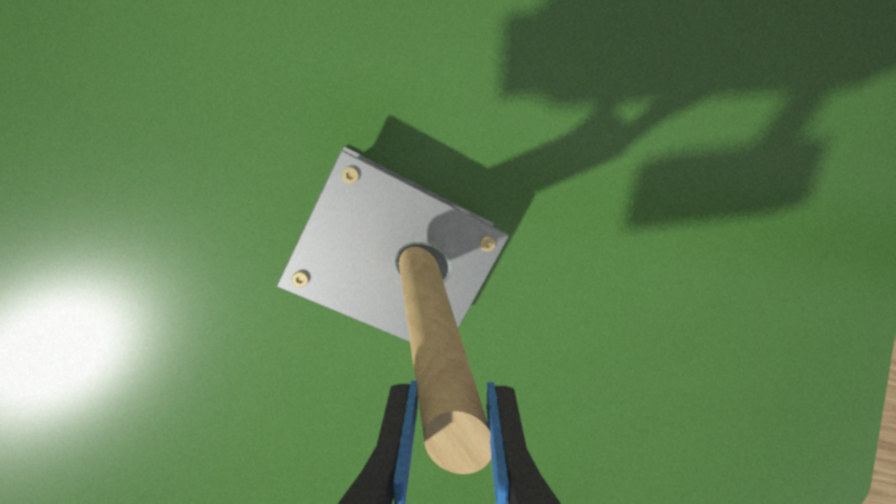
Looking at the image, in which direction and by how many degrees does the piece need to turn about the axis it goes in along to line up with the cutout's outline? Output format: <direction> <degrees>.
counterclockwise 33.5
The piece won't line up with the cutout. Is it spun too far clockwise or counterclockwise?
It's spun 33.5° too far clockwise.
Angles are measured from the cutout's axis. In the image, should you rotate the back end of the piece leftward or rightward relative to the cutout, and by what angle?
Rightward, 3.4°
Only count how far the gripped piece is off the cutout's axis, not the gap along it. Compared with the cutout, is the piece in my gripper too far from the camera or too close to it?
It's too close to the camera.
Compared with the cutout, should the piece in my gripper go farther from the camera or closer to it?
It should go farther from the camera.
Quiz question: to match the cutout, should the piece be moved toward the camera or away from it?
Away from it
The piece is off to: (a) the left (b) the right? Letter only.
a
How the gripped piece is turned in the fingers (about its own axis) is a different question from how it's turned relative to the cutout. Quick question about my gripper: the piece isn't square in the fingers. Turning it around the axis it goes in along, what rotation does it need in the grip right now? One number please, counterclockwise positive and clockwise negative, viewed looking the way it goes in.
-27.4°
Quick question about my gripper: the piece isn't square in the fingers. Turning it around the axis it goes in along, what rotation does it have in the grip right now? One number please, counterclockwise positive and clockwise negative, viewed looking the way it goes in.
27.4°
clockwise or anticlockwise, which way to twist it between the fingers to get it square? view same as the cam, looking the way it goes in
clockwise
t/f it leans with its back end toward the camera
false
